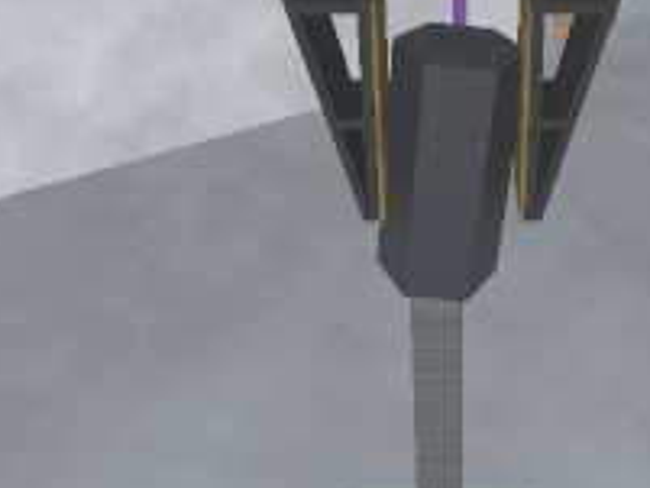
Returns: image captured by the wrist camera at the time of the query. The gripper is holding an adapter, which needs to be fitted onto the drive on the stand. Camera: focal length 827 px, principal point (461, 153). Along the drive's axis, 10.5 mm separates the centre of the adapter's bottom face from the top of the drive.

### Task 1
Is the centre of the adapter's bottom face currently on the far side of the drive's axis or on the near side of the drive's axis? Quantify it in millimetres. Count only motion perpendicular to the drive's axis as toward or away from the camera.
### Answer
9 mm to the near side
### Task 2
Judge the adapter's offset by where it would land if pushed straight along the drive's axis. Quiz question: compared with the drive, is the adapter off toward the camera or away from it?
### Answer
Toward it
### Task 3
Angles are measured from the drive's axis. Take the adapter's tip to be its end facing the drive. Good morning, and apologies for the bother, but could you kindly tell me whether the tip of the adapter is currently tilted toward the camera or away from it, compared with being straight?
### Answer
Away
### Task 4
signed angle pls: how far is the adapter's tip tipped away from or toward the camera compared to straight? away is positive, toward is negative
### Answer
+3°
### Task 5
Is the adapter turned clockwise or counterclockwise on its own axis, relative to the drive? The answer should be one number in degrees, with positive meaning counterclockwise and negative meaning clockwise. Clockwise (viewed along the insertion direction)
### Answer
0
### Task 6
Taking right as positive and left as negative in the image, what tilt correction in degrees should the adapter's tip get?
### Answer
6°
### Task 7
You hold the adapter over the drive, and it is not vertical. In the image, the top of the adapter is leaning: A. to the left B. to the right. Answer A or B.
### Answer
B
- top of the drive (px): (437, 287)
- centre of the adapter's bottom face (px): (436, 267)
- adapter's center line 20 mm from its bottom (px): (447, 166)
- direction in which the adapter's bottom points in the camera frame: [-0.11, 0.88, 0.47]
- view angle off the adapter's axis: 54 deg
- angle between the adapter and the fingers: 7 deg
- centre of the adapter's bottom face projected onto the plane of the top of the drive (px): (437, 318)
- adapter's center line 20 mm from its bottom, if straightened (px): (434, 162)
